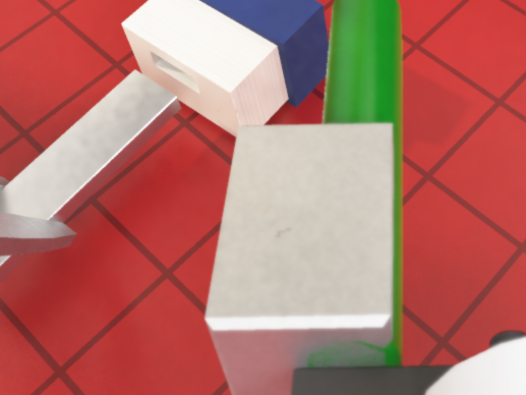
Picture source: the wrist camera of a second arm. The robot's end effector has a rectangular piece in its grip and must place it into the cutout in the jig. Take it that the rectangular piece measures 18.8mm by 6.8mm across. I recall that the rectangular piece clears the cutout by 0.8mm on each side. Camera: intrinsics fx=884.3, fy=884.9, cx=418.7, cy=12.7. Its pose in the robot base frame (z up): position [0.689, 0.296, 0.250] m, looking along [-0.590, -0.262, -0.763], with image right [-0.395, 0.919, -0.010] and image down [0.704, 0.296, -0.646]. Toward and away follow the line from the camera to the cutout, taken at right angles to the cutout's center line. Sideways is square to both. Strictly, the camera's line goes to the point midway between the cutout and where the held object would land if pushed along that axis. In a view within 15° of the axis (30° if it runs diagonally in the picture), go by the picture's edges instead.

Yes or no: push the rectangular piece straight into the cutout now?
Yes. It's lined up and straight, so guide it straight in.
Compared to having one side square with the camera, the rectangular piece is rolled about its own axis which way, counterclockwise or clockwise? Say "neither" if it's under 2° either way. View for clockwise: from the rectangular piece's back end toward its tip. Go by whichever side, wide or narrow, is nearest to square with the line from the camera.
counterclockwise
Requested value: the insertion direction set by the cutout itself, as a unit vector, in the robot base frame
[-0.98, 0.20, 0.00]
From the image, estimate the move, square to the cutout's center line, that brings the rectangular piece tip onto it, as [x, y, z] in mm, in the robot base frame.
[0.0, 0.0, 0.5]
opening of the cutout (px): x=174, y=72
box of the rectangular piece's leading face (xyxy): [134, 69, 181, 108]
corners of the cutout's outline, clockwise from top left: x=148, y=49, x=195, y=78, x=200, y=94, x=155, y=65
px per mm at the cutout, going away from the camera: 1.0
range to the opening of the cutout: 29.5 cm
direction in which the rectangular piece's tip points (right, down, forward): [0.57, -0.63, 0.53]
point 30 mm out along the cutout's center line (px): x=103, y=138
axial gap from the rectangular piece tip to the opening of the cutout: 7.5 mm
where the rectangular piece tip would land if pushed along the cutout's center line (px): x=174, y=73
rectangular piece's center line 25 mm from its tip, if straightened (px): x=97, y=145
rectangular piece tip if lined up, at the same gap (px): x=157, y=87
